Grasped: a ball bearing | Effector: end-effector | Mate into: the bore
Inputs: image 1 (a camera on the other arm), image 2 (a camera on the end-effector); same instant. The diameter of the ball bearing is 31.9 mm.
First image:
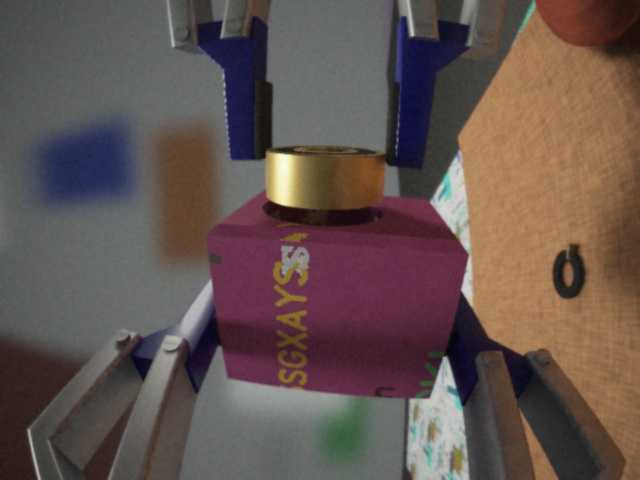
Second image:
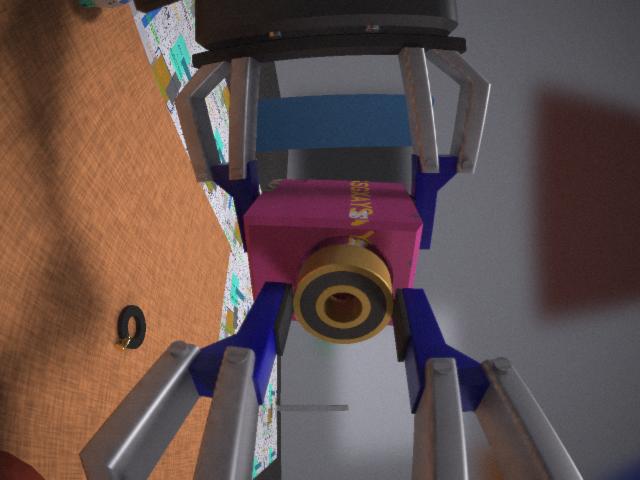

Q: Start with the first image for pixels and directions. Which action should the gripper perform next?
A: It's lined up and straight, so guide it straight in.
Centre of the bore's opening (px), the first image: x=324, y=207
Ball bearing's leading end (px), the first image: x=324, y=194
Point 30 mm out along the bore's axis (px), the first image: x=327, y=97
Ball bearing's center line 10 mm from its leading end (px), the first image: x=325, y=158
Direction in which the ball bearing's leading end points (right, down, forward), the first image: [-0.03, 0.93, 0.38]
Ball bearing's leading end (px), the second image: x=344, y=285
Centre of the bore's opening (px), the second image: x=344, y=280
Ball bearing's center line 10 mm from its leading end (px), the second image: x=343, y=303
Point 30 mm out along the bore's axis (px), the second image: x=341, y=339
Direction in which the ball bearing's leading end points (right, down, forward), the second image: [0.08, -0.47, 0.88]
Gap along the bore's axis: 3.6 mm
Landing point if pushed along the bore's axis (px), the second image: x=344, y=280
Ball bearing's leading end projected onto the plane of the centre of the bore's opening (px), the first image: x=324, y=207
